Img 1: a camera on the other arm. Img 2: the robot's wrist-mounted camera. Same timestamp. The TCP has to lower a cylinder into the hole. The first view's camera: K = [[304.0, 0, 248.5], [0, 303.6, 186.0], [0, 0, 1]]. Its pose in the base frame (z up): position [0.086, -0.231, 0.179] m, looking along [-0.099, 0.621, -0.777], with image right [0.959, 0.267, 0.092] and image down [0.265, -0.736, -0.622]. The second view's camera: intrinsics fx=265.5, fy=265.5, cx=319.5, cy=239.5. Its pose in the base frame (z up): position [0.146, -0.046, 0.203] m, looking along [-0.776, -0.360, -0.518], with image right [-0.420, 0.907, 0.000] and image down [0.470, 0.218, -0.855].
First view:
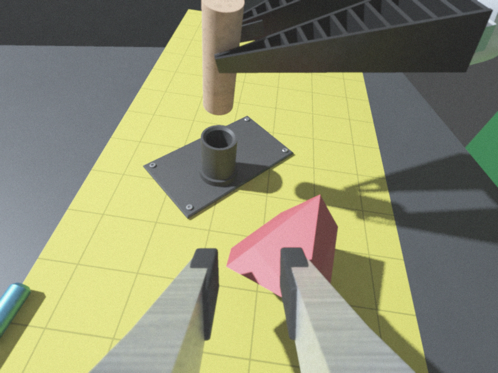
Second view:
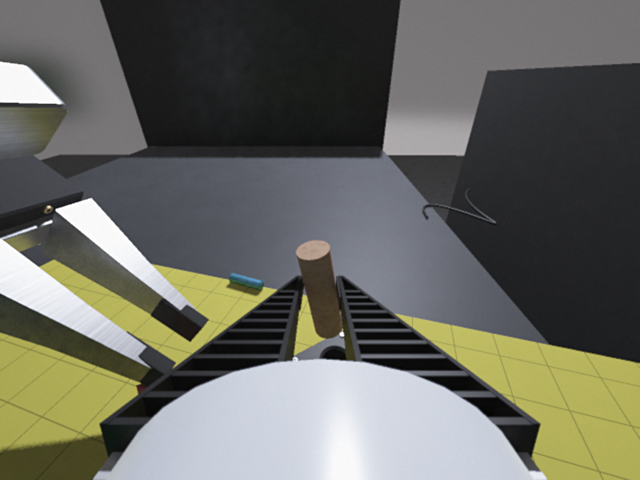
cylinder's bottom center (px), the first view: [218, 104]
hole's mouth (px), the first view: [219, 137]
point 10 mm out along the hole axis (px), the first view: [219, 125]
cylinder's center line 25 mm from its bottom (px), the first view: [219, 68]
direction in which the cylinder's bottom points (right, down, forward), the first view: [-0.12, 0.50, 0.86]
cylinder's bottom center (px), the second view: [328, 326]
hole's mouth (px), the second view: [335, 358]
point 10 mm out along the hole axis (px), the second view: [335, 349]
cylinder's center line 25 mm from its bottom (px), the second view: [322, 298]
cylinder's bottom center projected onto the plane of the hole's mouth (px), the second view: [327, 356]
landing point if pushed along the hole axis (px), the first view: [217, 142]
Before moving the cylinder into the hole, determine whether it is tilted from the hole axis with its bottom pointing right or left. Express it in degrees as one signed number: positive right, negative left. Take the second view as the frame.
9
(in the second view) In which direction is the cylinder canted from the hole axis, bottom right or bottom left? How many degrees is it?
9° right
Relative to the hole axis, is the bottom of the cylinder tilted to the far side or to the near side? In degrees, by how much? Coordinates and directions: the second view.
1° to the far side
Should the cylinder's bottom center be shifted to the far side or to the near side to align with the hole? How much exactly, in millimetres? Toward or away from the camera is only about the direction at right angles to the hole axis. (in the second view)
1.3 mm to the near side
